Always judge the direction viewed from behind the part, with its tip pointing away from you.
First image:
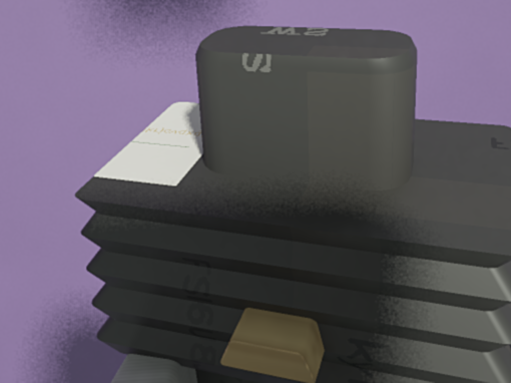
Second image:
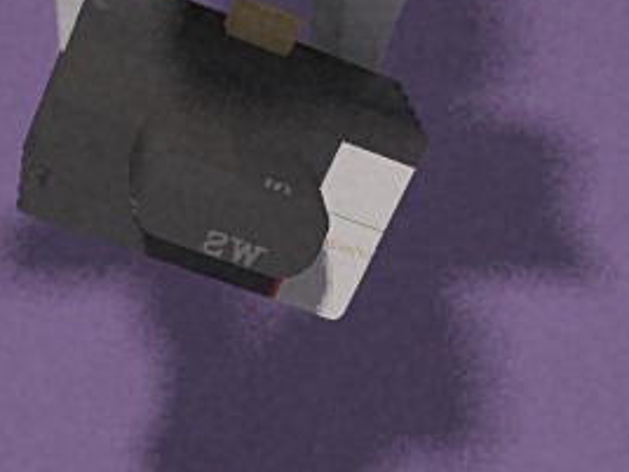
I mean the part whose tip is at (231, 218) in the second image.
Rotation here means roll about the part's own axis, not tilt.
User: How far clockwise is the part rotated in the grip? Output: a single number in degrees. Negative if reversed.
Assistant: -17
